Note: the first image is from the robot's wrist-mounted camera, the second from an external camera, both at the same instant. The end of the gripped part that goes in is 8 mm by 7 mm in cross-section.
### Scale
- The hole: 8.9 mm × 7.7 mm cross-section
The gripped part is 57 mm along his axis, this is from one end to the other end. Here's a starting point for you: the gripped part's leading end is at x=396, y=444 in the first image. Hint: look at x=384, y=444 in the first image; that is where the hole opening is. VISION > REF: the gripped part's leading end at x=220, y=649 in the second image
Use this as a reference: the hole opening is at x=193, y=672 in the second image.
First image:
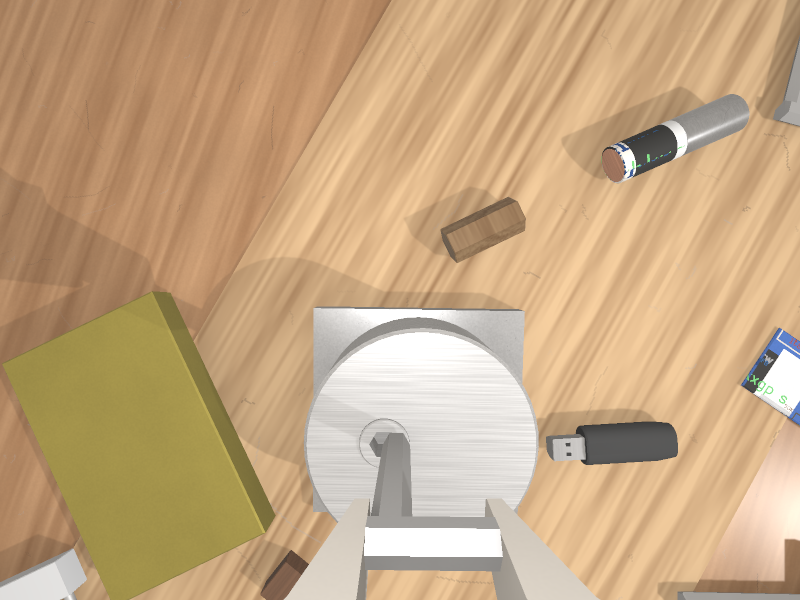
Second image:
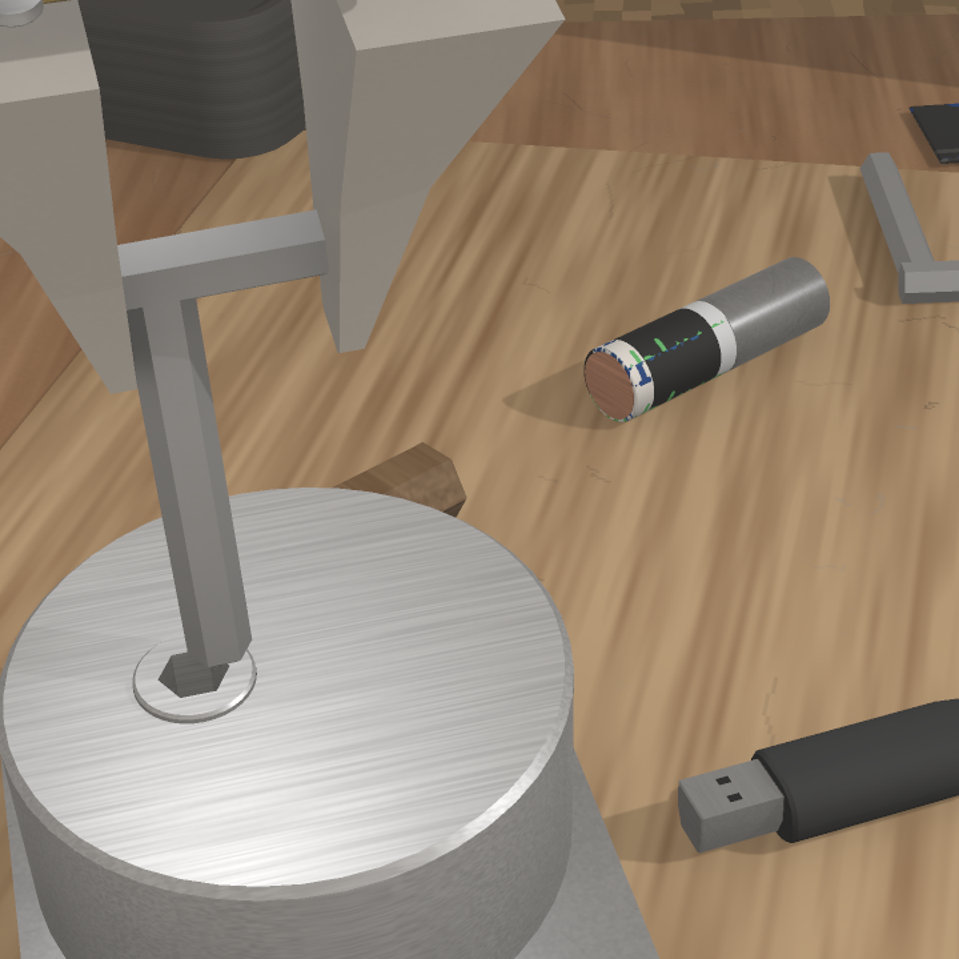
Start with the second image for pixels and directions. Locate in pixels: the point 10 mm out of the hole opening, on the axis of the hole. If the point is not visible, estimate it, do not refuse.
x=184, y=613
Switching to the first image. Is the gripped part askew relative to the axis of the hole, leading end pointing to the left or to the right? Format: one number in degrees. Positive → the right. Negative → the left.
1
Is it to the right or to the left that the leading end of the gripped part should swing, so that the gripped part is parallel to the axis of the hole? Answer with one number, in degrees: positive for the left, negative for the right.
1
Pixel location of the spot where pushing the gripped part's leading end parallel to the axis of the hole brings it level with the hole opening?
x=396, y=441
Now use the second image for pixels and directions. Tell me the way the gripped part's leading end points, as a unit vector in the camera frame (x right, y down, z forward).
[0.06, 0.82, 0.57]
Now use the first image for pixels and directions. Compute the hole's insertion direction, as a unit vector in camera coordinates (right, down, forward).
[0.00, -0.07, 1.00]
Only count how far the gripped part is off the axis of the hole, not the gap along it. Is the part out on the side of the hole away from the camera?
No
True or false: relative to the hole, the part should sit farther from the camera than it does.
True
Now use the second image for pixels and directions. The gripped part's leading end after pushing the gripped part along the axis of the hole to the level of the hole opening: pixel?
x=222, y=661
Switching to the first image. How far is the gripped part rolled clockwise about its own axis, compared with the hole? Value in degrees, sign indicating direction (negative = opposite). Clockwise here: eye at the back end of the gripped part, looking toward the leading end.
-1
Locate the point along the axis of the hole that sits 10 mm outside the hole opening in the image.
x=382, y=459
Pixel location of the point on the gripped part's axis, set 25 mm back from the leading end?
x=394, y=478
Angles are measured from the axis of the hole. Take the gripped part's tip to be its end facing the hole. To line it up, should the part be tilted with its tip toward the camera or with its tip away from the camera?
Tilt it 5° with its tip toward the camera.
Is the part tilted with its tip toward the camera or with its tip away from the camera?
It's tilted 5° with its tip away from the camera.
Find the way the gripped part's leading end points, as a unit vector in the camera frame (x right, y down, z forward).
[0.02, 0.02, 1.00]
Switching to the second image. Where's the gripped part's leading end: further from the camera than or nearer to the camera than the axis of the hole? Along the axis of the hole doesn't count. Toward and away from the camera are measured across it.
Further
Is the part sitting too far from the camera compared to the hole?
Yes
